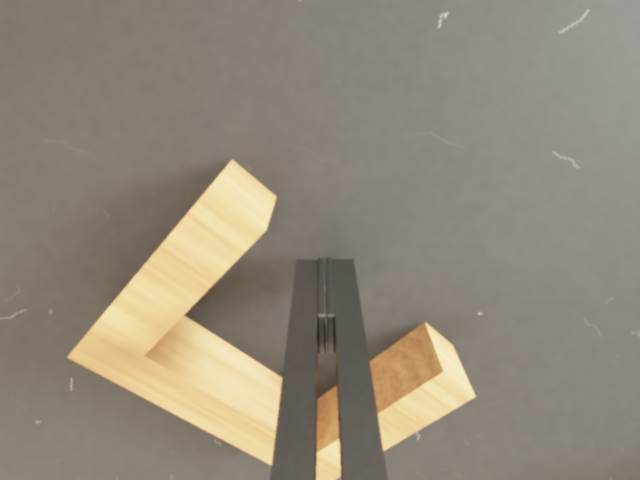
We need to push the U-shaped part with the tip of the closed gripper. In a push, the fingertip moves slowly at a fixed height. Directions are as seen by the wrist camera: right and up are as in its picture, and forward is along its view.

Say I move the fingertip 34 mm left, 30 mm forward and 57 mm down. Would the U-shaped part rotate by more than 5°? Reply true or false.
false
